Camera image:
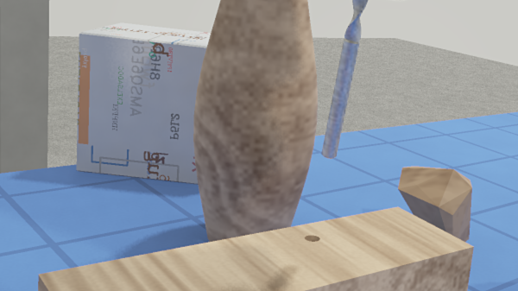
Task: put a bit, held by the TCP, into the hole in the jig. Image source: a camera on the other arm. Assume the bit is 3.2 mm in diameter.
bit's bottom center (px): [328, 155]
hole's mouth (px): [312, 238]
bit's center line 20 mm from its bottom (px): [346, 65]
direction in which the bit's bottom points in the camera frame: [-0.21, 0.92, 0.33]
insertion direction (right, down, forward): [-0.11, 0.97, 0.21]
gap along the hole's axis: 21.5 mm
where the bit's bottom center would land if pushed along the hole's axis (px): [319, 252]
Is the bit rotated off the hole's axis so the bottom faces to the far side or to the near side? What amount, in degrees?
8° to the far side
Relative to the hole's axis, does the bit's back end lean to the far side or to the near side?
near side
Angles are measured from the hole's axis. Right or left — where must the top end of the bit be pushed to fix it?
It must be pushed to the left.
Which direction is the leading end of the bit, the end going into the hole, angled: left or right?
left
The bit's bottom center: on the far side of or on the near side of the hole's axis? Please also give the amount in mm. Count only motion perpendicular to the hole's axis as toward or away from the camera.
7.2 mm to the near side
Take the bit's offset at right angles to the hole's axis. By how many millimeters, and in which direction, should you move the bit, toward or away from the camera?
7.2 mm away from the camera
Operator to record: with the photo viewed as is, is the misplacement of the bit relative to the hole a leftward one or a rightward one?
Rightward
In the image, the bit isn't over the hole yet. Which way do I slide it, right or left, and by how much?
Left, 1.8 mm
